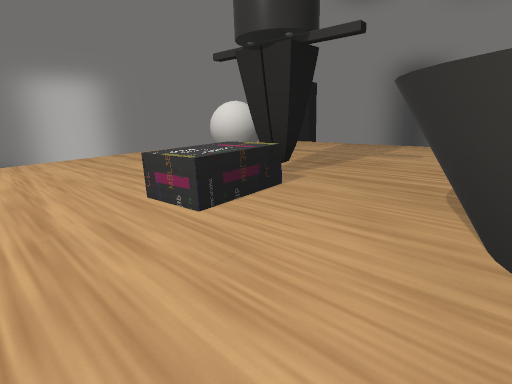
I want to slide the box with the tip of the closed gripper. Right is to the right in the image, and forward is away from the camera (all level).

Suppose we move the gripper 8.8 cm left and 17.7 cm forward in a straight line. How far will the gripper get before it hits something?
About 10.5 cm
